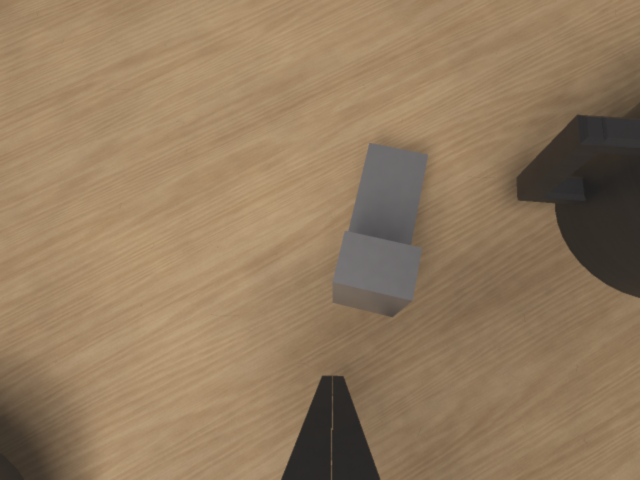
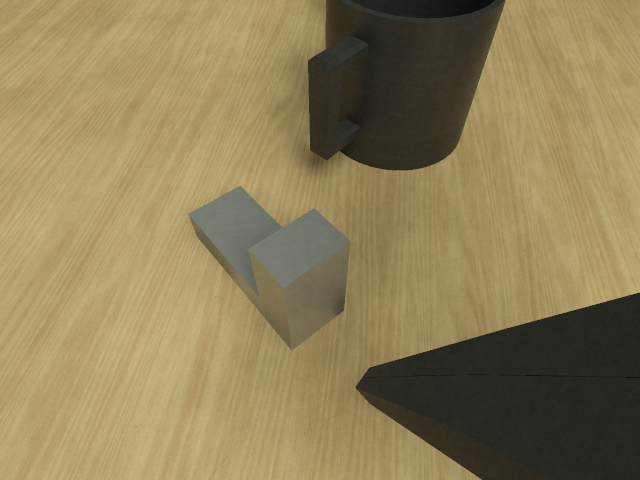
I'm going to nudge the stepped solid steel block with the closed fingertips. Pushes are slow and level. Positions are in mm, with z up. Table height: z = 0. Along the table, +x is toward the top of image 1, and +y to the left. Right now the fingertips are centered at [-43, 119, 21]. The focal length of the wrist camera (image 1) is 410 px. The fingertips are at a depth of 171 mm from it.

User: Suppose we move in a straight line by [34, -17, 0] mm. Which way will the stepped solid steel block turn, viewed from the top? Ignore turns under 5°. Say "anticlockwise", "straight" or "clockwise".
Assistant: straight
